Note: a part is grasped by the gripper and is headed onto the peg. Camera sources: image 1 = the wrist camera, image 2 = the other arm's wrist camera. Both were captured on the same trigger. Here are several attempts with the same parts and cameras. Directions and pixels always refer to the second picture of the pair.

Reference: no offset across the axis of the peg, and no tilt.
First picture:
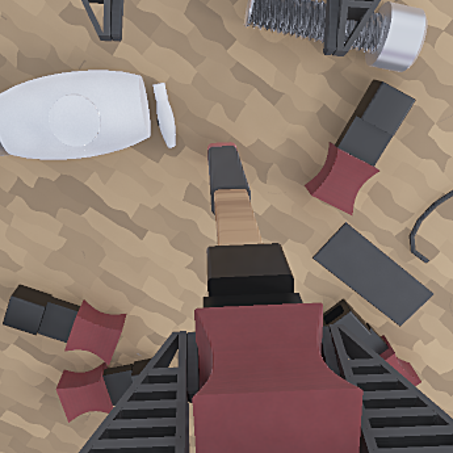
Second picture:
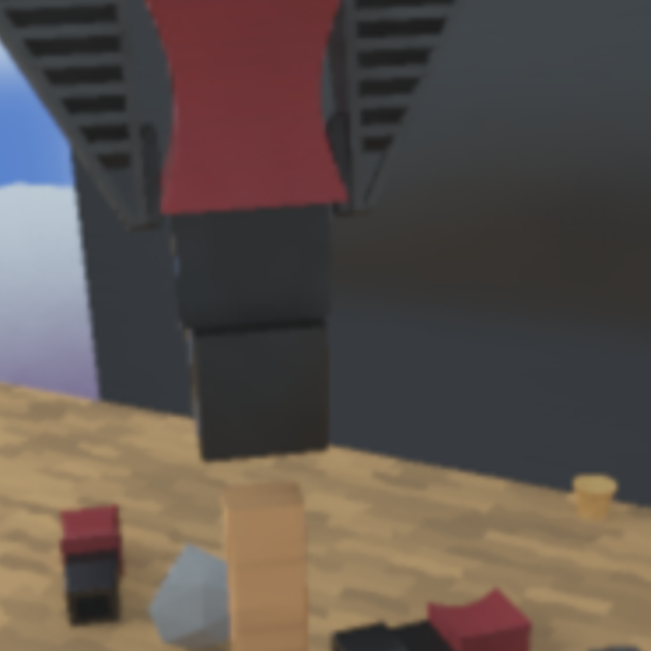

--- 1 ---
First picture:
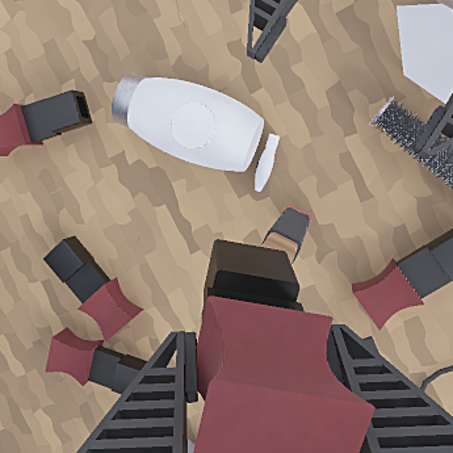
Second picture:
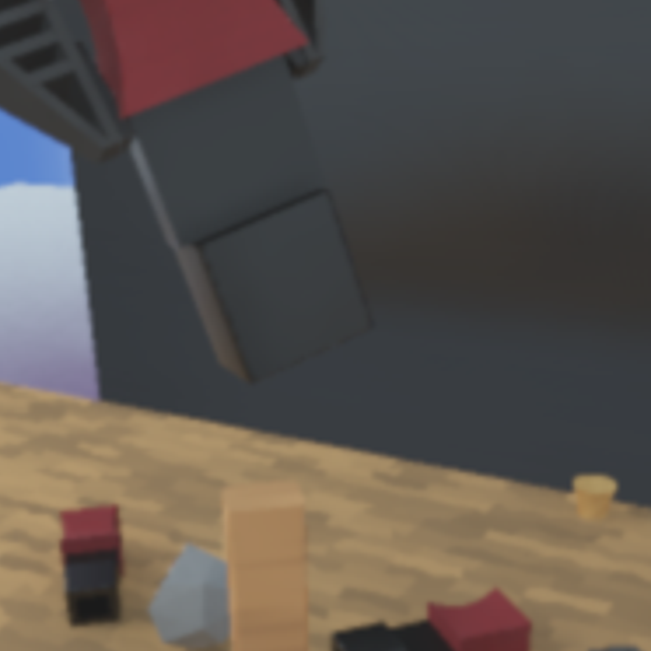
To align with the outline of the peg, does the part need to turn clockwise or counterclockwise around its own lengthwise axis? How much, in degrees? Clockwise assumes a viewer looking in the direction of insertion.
12° clockwise

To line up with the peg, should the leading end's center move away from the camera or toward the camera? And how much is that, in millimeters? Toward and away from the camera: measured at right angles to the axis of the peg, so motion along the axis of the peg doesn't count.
7 mm away

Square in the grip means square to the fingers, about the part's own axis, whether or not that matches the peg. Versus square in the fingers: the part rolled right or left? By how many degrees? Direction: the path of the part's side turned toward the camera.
14° left

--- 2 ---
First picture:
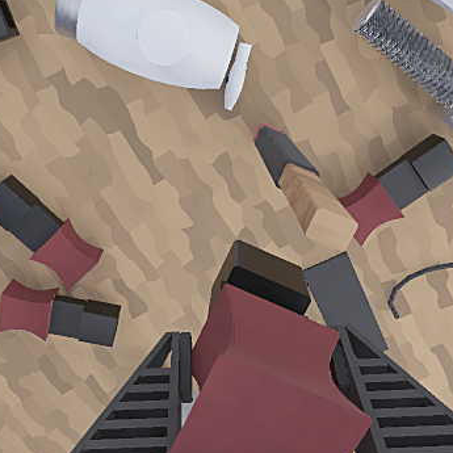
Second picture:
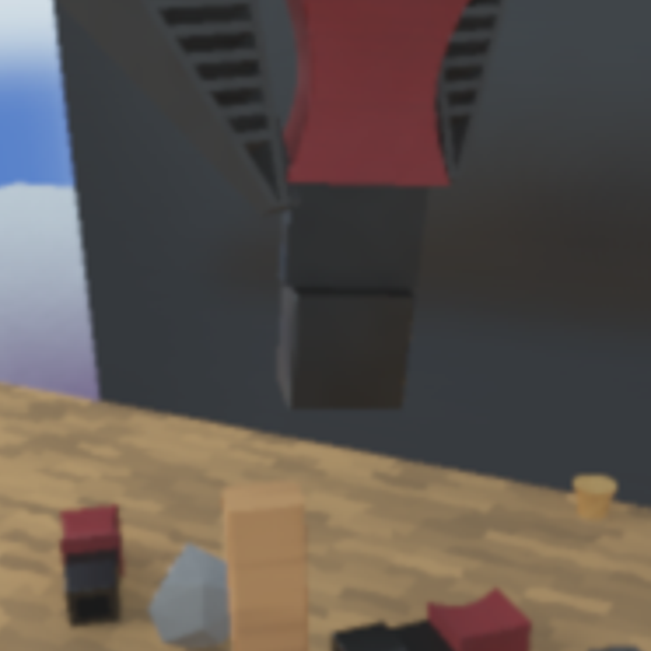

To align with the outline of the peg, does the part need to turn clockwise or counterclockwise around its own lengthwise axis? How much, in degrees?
1° counterclockwise

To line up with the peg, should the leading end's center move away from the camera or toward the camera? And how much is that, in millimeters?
21 mm toward

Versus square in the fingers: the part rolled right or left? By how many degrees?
26° left

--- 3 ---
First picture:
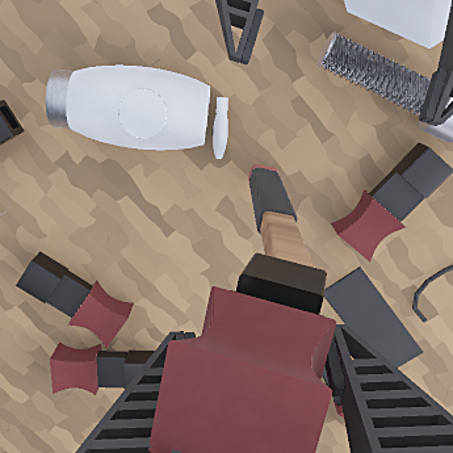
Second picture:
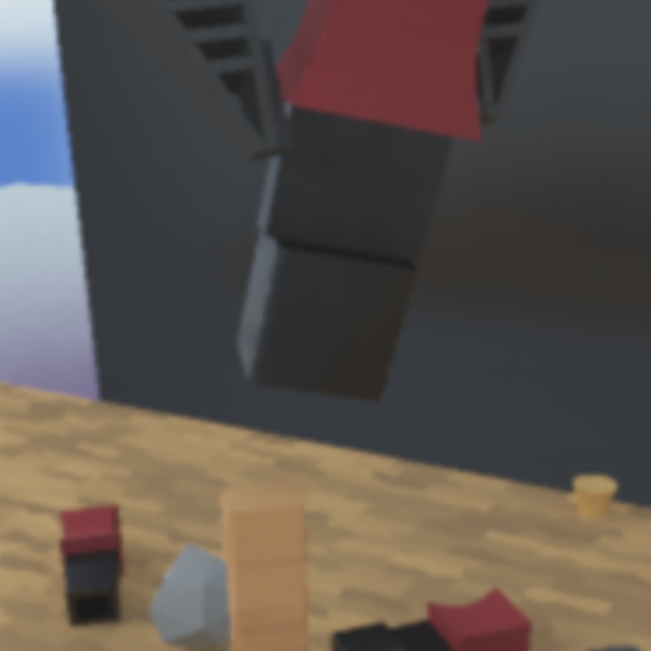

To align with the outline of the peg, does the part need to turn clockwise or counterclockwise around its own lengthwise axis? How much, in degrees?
1° clockwise

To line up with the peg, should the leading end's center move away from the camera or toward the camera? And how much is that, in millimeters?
5 mm away

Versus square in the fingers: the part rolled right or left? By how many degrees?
14° left

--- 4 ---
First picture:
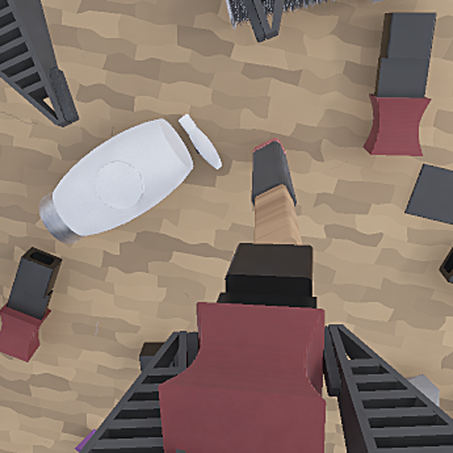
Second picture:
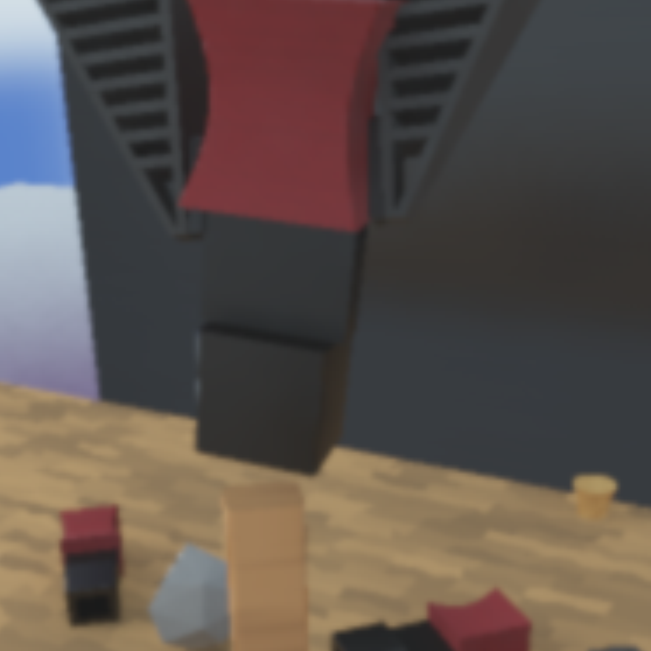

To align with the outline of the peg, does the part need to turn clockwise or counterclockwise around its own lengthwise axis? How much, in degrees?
26° counterclockwise

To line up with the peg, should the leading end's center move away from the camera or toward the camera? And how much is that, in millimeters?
1 mm away

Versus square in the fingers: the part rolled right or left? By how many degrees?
0°

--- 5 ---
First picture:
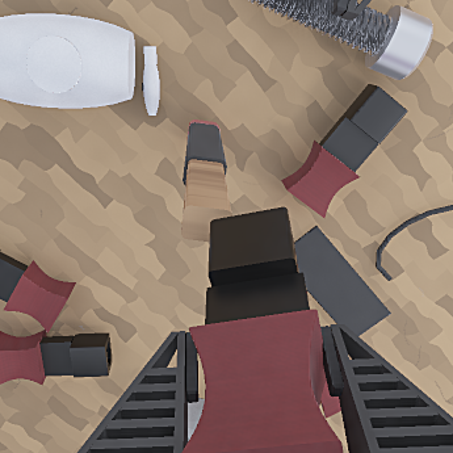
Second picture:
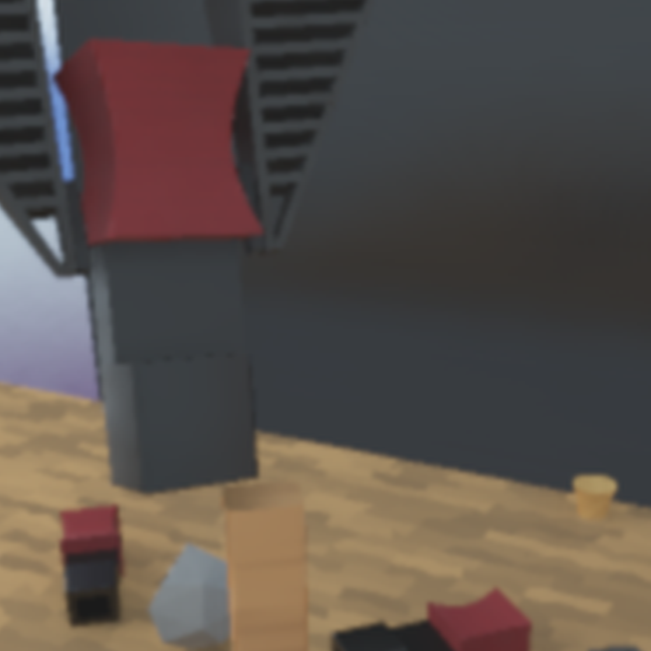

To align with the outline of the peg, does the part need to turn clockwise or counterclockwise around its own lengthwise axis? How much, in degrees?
21° clockwise

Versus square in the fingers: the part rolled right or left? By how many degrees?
12° right
